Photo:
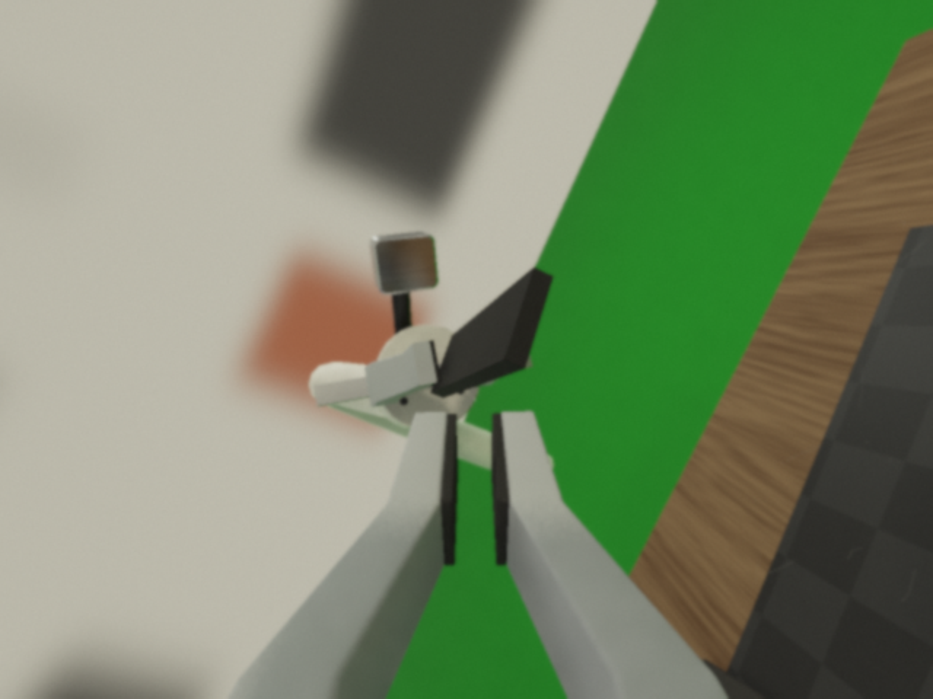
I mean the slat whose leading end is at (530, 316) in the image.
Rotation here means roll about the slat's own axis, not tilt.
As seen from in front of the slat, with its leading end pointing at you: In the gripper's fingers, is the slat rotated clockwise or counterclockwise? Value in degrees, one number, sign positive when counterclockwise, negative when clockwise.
-32
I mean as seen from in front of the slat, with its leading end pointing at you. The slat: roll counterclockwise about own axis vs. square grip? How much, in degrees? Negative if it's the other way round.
-32
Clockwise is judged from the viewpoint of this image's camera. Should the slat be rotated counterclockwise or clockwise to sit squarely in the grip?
Counterclockwise
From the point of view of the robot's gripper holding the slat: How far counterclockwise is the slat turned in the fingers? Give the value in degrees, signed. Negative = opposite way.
32
